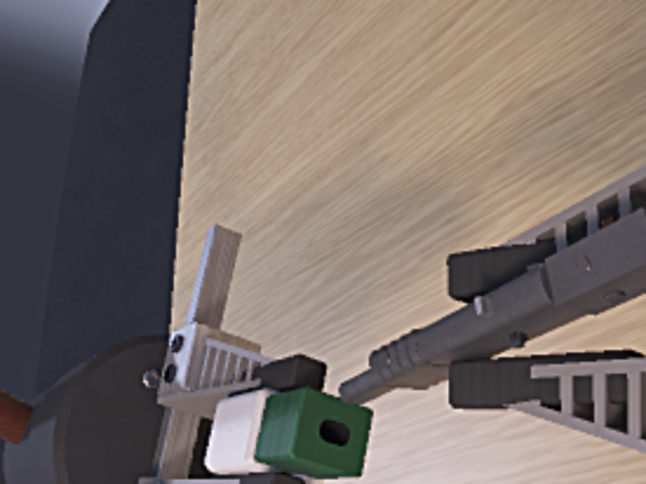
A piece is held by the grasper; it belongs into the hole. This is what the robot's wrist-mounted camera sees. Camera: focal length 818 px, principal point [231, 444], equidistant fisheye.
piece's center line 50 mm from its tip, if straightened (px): [570, 351]
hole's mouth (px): [334, 432]
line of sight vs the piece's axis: 39.7°
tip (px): [352, 393]
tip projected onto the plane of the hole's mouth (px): [325, 398]
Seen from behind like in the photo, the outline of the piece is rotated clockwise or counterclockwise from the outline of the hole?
counterclockwise
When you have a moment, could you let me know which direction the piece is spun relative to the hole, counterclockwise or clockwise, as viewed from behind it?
Counterclockwise
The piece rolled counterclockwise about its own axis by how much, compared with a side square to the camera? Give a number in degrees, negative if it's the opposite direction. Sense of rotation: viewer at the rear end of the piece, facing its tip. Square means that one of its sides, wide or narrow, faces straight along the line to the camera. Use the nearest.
-23.9
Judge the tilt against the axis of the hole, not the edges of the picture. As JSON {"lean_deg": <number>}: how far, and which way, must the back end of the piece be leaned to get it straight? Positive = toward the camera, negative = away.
{"lean_deg": 3.3}
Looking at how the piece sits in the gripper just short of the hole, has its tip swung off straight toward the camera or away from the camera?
Its tip has swung 3.3° toward the camera.
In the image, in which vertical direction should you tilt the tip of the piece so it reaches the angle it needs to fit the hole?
Up
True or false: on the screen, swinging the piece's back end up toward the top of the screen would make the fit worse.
True
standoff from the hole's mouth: 0.0088 m
